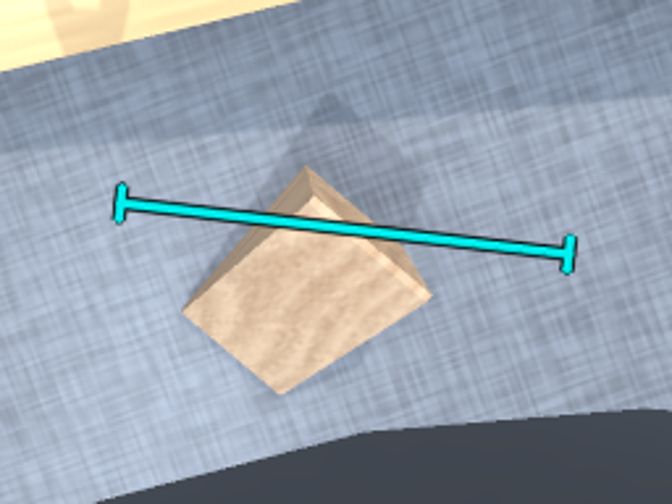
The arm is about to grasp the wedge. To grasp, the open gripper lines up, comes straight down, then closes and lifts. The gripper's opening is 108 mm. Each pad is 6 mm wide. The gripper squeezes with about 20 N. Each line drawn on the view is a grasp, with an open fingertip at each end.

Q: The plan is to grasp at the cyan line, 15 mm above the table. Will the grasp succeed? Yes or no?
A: No
